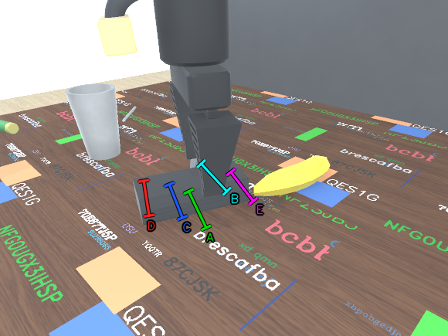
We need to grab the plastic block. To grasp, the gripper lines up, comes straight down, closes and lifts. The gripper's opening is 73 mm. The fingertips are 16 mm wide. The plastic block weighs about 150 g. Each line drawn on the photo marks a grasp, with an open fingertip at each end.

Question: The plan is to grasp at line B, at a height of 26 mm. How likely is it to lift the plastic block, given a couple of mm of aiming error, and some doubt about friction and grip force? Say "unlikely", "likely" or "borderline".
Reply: likely
